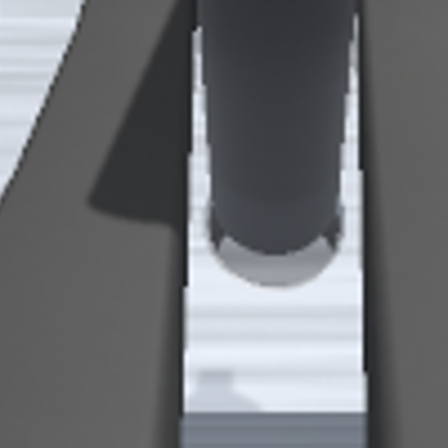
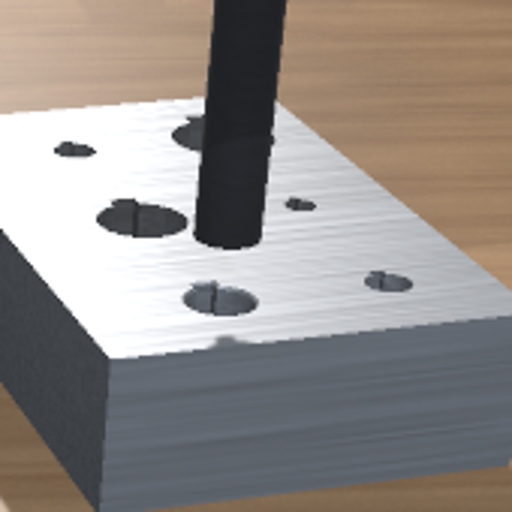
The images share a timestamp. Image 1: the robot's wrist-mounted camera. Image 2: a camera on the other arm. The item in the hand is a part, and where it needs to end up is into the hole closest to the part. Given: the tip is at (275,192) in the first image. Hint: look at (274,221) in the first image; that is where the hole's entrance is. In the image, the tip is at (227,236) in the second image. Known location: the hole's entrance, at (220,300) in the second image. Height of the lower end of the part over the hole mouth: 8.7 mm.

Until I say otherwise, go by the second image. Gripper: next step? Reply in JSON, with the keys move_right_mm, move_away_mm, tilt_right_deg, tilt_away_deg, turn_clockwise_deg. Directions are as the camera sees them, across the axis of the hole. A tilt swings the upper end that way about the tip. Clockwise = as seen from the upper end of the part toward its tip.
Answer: {"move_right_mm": -0.1, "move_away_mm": 0.0, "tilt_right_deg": 0, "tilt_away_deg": 0, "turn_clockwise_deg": 0}
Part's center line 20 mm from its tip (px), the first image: (275,113)
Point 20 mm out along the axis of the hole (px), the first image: (274,148)
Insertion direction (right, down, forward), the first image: [-0.04, 0.31, 0.95]
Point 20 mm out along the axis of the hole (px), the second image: (235,150)
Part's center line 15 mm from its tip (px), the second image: (238,121)
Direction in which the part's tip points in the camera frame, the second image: [-0.01, 0.83, 0.55]
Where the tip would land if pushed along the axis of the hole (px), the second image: (220,300)
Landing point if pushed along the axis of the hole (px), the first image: (275,222)
